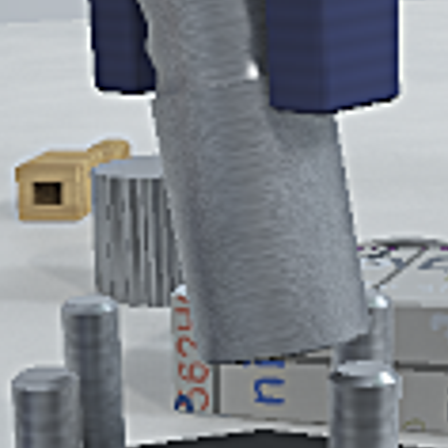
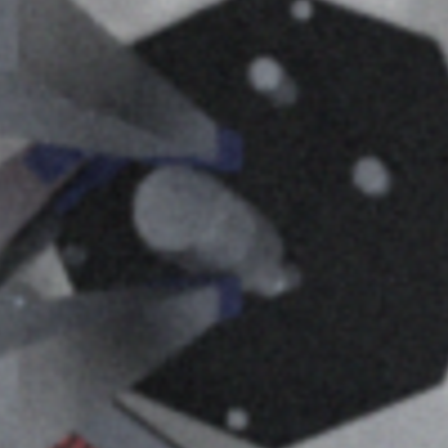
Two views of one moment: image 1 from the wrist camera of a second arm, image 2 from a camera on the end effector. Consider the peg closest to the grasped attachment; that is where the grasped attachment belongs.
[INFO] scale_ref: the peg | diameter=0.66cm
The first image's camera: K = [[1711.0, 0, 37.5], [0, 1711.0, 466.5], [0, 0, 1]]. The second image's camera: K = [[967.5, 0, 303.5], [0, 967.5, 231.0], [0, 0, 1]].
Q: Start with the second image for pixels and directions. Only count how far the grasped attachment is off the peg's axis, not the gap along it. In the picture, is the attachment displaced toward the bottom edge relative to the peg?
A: No
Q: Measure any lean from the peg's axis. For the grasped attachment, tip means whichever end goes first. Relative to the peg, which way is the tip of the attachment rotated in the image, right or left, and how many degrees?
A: Right, 3 degrees
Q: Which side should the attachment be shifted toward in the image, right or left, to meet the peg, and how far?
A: Right, 4.6 mm
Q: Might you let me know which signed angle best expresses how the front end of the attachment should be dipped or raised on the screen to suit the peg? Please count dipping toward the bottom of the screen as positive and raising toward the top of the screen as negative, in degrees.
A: -10°
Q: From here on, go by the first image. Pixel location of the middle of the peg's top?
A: [363, 368]
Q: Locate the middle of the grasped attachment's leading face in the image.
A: [284, 344]
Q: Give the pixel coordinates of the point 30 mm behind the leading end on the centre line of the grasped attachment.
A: [226, 20]
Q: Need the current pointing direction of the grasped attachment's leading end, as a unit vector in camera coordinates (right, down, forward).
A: [0.20, 0.96, 0.20]
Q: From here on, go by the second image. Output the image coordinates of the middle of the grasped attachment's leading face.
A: [243, 252]
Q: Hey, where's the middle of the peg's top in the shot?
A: [267, 280]
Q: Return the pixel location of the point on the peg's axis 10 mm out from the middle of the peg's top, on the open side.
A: [258, 282]
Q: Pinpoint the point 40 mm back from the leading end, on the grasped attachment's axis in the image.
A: [183, 212]
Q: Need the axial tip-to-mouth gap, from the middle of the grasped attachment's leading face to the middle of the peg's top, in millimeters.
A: 2.2 mm
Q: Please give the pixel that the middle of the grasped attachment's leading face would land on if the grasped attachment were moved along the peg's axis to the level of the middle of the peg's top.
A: [245, 252]
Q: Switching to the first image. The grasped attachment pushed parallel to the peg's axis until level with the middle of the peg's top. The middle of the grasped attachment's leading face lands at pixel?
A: [284, 366]
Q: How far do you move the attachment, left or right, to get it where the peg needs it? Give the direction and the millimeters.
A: 7.3 mm right
